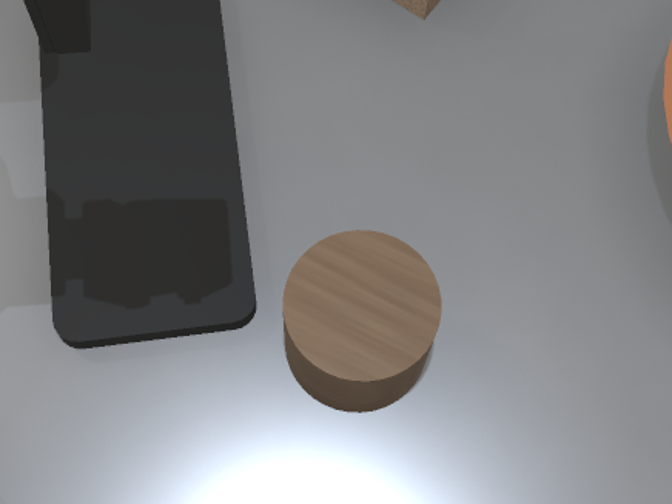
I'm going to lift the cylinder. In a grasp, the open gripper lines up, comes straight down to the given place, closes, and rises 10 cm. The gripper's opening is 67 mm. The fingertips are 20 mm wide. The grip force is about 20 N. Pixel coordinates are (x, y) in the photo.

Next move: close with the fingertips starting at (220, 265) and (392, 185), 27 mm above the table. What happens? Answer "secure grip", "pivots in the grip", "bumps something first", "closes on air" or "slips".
closes on air
